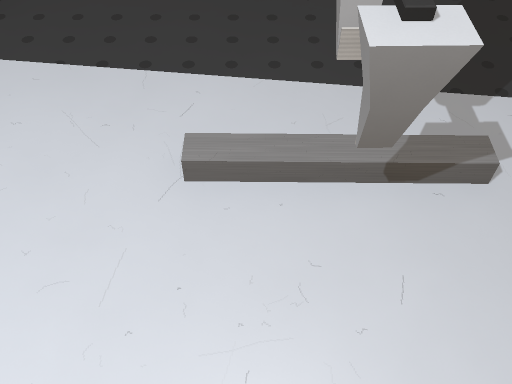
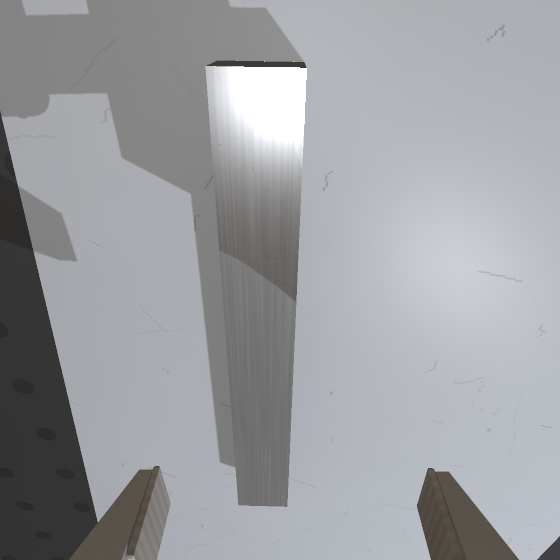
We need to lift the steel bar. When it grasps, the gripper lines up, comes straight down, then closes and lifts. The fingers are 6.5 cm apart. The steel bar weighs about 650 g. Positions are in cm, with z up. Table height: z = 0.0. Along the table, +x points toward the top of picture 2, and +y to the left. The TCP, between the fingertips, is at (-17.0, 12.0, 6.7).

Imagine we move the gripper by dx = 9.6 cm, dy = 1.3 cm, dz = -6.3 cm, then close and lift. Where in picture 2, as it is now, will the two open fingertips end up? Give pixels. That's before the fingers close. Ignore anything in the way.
(125, 43) and (374, 37)

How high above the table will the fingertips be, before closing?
0.4 cm

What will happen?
It swings in the fingers, since they grip too far from its center of mass.
